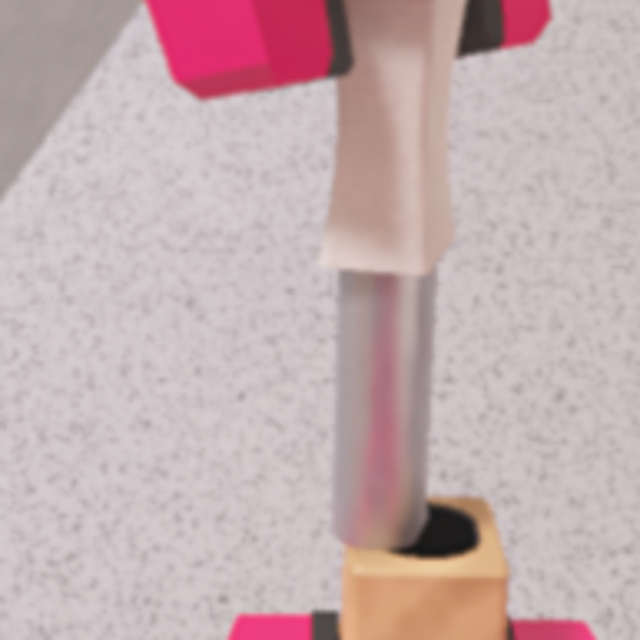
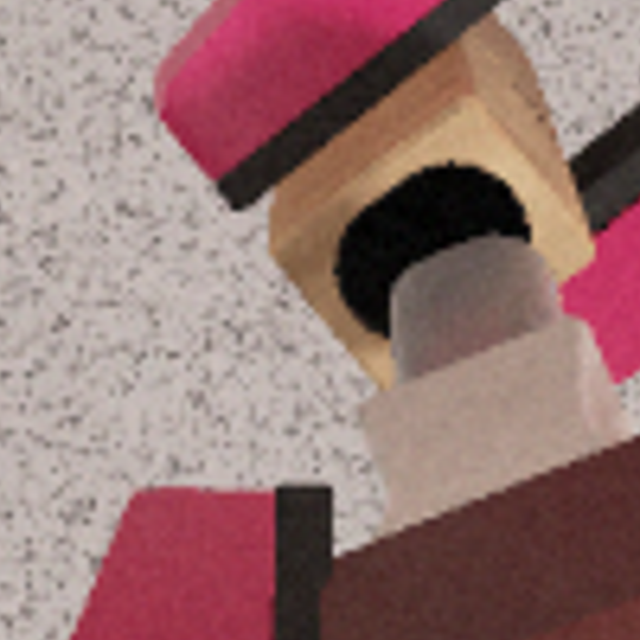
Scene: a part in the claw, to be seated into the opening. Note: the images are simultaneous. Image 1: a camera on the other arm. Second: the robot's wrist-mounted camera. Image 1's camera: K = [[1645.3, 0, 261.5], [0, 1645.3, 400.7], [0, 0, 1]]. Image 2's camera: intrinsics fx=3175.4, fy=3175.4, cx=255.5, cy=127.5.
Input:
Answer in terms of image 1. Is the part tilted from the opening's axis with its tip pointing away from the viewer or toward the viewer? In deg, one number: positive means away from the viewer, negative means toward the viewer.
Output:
0
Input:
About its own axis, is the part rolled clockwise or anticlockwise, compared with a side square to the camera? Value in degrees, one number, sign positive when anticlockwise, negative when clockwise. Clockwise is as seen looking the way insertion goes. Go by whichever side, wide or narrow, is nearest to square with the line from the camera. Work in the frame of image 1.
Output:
-12
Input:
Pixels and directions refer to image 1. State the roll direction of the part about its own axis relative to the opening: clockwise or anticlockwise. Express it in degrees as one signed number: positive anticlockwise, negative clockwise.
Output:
-15
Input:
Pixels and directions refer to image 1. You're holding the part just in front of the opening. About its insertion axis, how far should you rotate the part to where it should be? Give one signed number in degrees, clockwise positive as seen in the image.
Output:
-15°
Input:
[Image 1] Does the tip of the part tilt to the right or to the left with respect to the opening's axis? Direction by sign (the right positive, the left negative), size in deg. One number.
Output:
0
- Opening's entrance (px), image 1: [423, 529]
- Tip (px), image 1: [378, 526]
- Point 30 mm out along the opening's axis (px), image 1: [446, 44]
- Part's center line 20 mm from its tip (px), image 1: [390, 214]
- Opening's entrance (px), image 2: [432, 253]
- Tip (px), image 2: [472, 301]
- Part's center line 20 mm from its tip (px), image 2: [499, 449]
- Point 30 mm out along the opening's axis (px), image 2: [468, 483]
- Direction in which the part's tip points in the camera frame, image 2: [0.01, -0.23, 0.97]
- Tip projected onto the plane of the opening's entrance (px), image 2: [471, 300]
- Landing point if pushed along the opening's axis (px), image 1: [378, 528]
